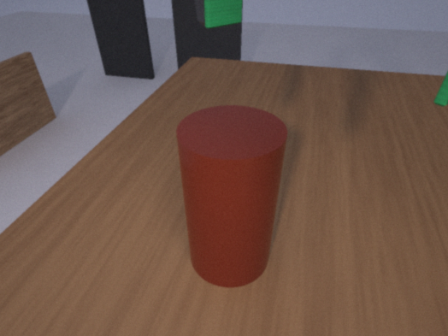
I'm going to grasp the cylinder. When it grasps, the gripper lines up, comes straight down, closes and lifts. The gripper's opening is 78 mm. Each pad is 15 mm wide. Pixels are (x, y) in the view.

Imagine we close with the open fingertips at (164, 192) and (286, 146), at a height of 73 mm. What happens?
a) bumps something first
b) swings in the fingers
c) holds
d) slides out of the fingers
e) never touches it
c
